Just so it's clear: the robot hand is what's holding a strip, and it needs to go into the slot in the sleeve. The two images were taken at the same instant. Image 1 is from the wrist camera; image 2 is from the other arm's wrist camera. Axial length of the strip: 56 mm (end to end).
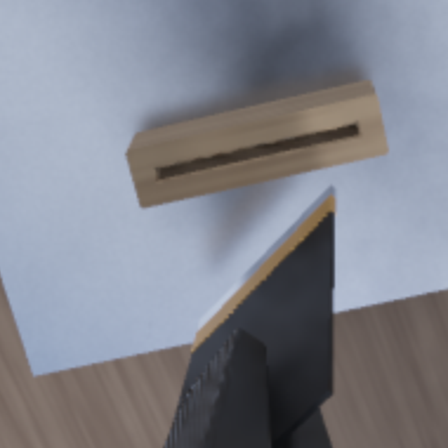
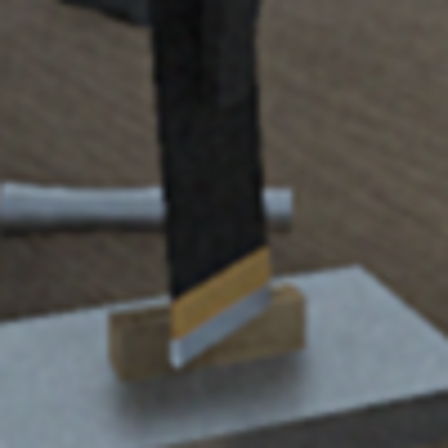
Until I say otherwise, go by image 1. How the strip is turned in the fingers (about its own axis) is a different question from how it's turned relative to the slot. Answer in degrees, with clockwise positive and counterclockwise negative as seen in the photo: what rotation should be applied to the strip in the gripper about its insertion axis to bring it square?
-5.7°
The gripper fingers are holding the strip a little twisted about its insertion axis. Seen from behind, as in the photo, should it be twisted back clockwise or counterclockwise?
Counterclockwise
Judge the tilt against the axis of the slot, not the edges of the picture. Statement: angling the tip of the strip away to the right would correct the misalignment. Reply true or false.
false
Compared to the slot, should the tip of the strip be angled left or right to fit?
Left.
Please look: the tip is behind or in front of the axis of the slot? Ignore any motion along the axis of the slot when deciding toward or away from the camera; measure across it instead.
behind
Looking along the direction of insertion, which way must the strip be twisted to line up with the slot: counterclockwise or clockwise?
clockwise
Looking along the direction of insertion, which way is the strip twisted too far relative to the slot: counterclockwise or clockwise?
counterclockwise
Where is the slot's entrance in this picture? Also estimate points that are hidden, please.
(256, 152)
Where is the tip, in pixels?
(266, 256)
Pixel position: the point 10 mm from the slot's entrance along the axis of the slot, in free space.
(255, 174)
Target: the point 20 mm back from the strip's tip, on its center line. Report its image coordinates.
(255, 318)
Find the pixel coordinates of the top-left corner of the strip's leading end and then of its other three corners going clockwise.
(330, 185), (335, 190), (205, 323), (200, 319)
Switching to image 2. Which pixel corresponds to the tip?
(224, 333)
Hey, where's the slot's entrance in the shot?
(208, 305)
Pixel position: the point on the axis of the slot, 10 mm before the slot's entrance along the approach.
(207, 246)
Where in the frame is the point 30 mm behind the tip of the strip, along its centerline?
(212, 147)
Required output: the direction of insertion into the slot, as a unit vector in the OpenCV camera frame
[-0.02, 0.96, 0.27]
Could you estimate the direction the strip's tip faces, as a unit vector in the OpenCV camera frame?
[0.02, 0.96, 0.29]
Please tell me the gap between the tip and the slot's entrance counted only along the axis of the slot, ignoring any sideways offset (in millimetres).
1 mm
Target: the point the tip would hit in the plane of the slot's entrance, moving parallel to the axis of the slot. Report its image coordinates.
(224, 337)
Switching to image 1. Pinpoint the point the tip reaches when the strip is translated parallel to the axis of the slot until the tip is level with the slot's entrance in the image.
(266, 254)
